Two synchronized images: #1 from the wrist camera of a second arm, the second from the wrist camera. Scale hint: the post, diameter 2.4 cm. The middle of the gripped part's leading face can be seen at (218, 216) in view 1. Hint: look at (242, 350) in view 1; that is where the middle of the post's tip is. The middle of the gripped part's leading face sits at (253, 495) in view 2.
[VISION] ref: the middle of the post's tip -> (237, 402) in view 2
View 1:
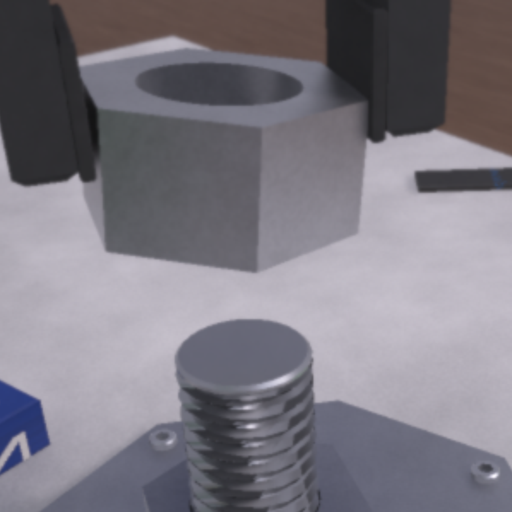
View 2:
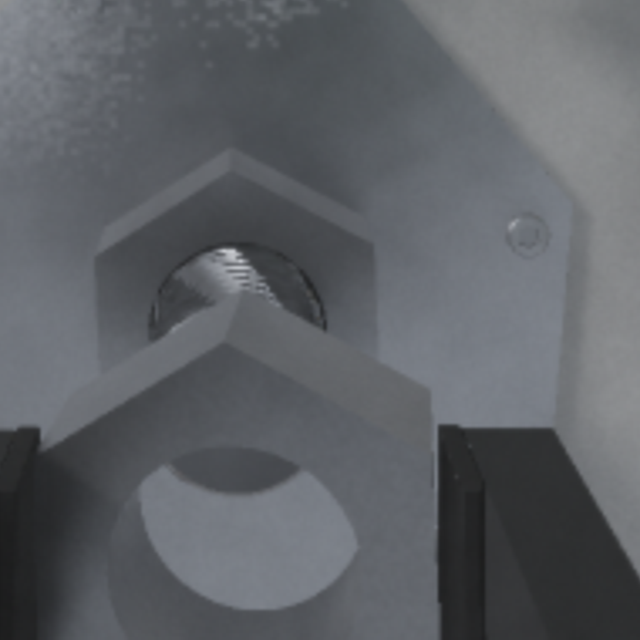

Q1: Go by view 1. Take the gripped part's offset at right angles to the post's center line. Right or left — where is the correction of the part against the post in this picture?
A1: Right
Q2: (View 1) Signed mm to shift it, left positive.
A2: -2 mm
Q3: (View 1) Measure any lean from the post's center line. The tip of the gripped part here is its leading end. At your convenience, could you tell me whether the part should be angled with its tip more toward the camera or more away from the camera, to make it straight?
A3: Away
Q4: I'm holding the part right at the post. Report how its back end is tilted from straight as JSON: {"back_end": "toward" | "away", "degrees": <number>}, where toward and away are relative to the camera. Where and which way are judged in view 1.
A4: {"back_end": "away", "degrees": 2}
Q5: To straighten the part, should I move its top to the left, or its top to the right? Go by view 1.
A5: Top to the left
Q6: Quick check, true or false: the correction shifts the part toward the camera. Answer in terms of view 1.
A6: True
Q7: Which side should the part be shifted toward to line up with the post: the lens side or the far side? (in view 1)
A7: the lens side
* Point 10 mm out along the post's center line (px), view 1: (238, 297)
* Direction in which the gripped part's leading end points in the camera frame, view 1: [-0.05, 0.84, 0.54]
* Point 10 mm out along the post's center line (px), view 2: (237, 428)
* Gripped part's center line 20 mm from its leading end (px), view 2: (234, 573)
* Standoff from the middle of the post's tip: 23 mm
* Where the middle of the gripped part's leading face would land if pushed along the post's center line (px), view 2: (251, 427)
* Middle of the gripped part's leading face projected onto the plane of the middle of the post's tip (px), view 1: (229, 343)
